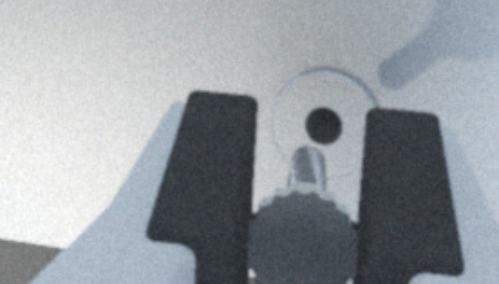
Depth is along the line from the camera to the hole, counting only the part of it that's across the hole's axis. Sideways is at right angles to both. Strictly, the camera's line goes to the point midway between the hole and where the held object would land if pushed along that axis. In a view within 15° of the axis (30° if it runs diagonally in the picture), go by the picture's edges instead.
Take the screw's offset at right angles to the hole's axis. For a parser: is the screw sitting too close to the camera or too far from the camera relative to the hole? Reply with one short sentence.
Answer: It is too far from the camera.

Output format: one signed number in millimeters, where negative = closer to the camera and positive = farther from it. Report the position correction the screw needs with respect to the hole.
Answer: -0.8

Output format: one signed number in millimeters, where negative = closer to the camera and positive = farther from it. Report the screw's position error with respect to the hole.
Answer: 0.8

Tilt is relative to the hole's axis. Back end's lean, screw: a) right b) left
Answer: a

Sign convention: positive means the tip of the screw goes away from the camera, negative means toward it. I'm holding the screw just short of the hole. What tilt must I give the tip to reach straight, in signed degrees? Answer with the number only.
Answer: -5.5
